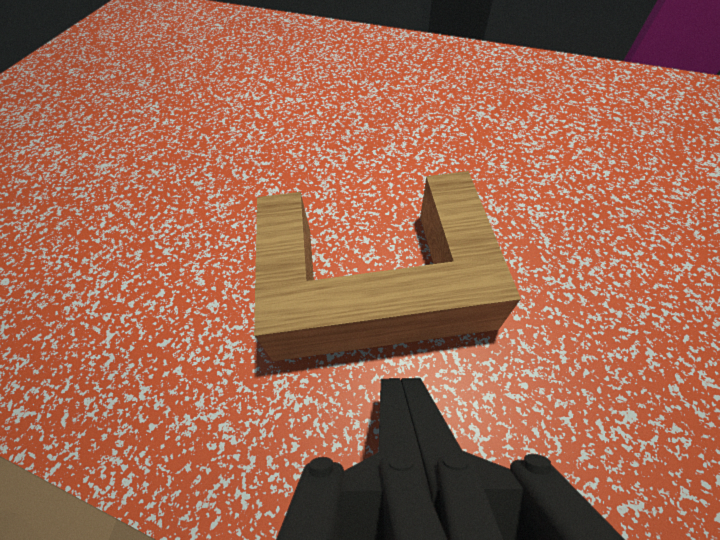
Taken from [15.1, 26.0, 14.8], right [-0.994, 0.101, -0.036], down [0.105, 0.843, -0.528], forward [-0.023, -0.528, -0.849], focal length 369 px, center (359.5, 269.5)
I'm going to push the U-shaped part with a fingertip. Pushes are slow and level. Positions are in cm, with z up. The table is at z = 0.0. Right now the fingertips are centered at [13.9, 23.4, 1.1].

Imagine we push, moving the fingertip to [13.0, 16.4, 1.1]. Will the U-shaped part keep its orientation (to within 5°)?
No.
